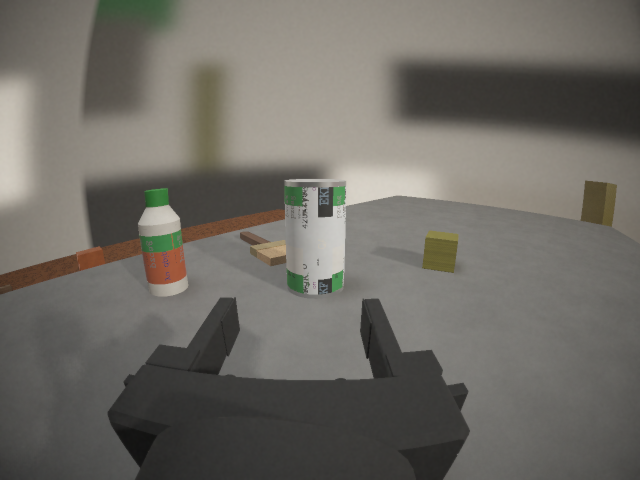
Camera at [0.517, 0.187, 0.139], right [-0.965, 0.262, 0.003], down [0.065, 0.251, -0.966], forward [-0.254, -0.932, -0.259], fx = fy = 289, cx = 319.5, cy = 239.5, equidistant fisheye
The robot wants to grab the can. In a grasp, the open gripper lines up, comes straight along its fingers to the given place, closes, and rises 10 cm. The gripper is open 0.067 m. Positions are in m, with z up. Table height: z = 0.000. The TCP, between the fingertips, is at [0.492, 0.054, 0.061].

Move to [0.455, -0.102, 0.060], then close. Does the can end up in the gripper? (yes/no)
no

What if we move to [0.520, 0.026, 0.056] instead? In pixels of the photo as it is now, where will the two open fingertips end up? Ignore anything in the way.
[196, 303] and [299, 307]

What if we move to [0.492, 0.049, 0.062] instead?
[237, 308] and [357, 309]

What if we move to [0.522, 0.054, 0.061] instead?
[186, 317] and [307, 323]

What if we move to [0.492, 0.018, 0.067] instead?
[236, 279] and [339, 280]

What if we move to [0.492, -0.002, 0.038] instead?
[240, 304] and [330, 306]

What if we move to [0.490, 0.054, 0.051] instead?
[243, 328] and [363, 329]

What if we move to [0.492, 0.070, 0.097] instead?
[230, 260] and [379, 261]

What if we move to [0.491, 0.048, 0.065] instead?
[238, 302] and [359, 304]
